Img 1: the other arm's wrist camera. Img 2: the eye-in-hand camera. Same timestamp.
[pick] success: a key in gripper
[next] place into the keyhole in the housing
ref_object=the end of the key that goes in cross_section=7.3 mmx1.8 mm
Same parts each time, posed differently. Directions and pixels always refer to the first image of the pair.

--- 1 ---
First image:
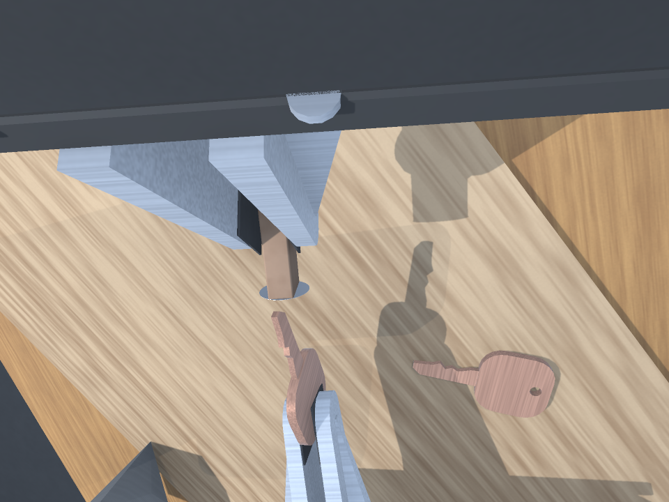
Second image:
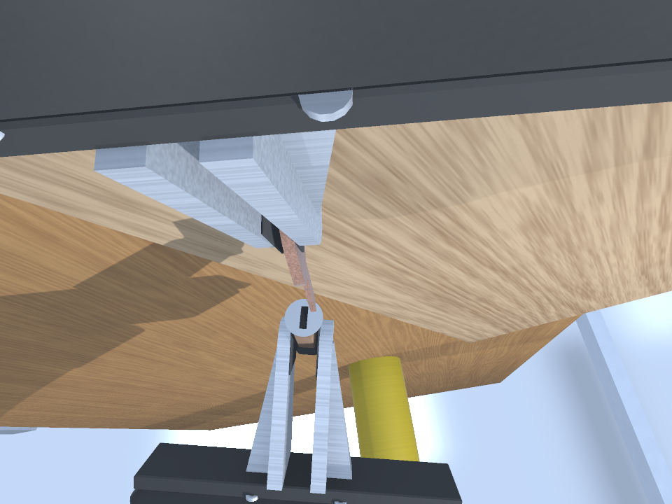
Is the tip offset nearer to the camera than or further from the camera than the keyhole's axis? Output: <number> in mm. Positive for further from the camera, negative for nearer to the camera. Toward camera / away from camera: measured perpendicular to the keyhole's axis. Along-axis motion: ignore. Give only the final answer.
+2.0
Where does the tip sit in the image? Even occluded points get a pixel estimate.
x=275, y=314
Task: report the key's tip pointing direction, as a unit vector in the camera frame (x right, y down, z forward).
[-0.20, -0.80, -0.57]

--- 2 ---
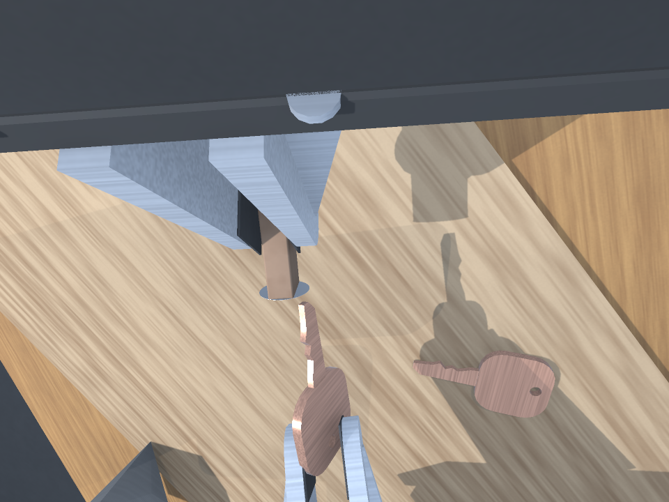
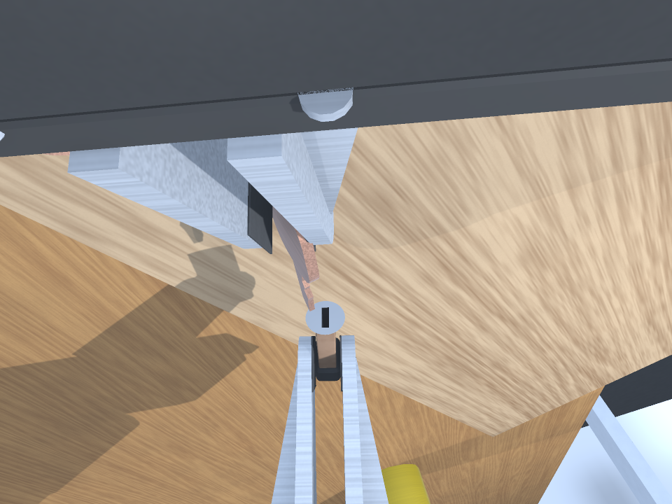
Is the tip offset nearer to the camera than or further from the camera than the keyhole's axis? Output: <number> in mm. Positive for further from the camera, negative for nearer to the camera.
+0.1
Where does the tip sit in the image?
x=303, y=303
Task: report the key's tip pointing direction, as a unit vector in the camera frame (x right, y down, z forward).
[-0.15, -0.95, -0.28]

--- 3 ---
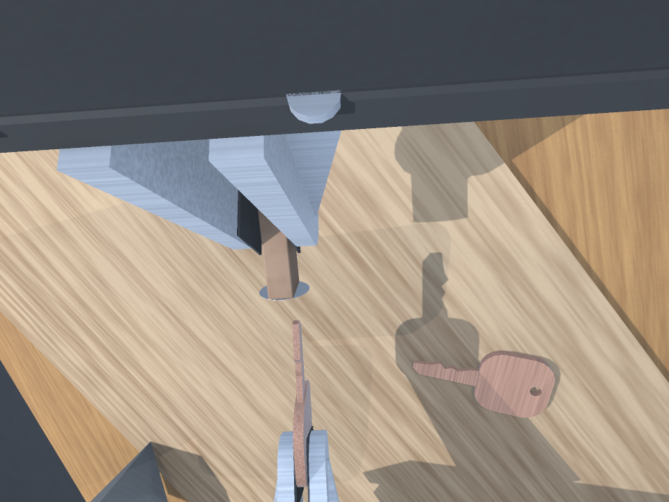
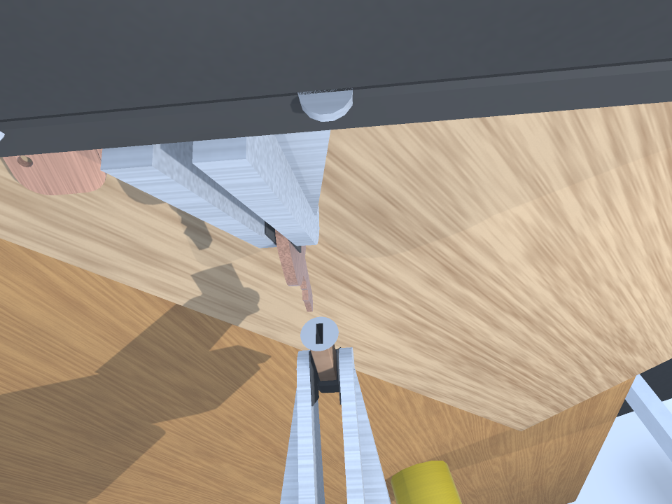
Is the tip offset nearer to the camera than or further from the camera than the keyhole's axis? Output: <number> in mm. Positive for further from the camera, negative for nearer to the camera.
+2.5
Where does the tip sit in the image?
x=295, y=322
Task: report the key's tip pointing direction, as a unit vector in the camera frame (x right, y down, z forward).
[-0.03, -0.95, -0.31]

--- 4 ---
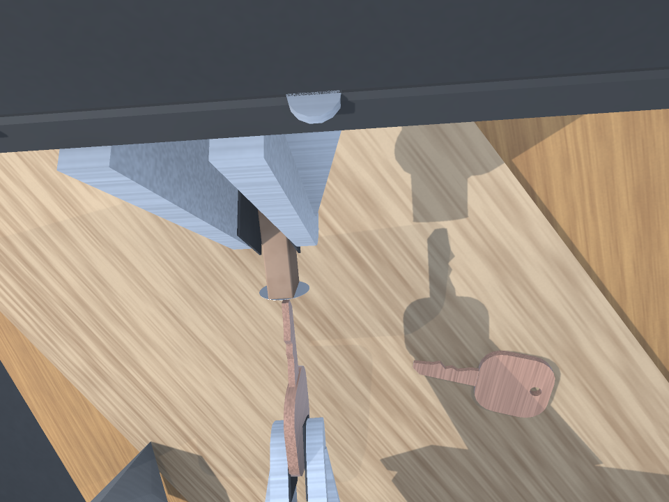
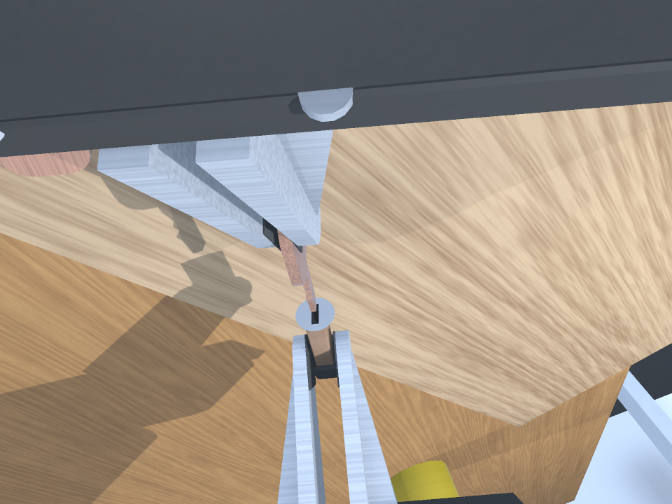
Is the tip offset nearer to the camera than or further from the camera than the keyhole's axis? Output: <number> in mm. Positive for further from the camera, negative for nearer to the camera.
-0.2
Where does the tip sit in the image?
x=285, y=301
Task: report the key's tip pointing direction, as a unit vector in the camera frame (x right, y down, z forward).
[-0.06, -0.96, -0.29]
